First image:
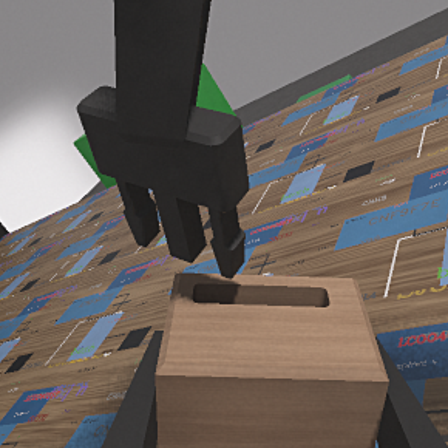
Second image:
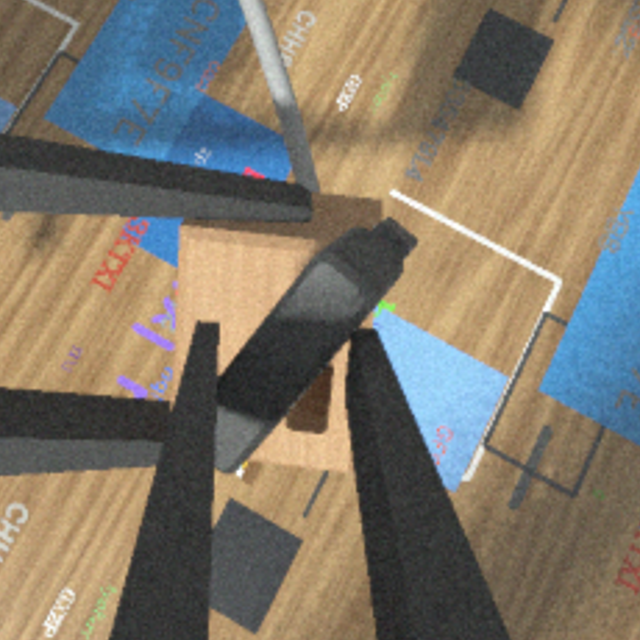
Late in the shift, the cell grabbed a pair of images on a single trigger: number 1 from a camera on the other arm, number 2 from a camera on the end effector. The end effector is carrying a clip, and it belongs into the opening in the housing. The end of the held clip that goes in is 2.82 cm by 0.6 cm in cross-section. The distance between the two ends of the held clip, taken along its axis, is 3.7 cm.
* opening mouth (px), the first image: (261, 295)
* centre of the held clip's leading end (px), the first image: (189, 252)
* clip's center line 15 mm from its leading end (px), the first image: (176, 200)
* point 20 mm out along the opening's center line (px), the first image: (266, 213)
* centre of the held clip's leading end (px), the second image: (355, 289)
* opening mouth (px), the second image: (312, 354)
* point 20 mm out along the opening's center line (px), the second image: (303, 424)
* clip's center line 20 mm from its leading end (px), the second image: (314, 327)
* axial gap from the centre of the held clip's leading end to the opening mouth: 6.8 mm
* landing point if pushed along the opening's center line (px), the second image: (356, 270)
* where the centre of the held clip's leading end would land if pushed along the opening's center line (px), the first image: (189, 277)
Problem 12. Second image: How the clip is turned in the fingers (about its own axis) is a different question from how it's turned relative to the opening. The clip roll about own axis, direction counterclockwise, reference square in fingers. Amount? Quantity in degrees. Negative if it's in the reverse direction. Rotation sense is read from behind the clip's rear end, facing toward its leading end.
-33.2
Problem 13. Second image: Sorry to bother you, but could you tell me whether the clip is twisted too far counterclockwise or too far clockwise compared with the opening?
Clockwise
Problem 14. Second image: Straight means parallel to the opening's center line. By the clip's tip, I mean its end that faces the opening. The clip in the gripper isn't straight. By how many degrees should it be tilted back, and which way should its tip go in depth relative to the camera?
8.5°, tip toward the camera
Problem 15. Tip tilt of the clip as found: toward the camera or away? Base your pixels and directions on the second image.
As found, the tip is tilted 8.5° away from the camera.
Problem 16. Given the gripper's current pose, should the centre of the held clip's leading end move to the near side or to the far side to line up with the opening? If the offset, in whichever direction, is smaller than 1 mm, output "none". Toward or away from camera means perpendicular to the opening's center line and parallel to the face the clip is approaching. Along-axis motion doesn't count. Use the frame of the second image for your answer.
far side
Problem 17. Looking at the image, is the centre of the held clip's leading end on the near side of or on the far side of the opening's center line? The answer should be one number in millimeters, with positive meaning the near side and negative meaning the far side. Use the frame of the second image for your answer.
+16.1
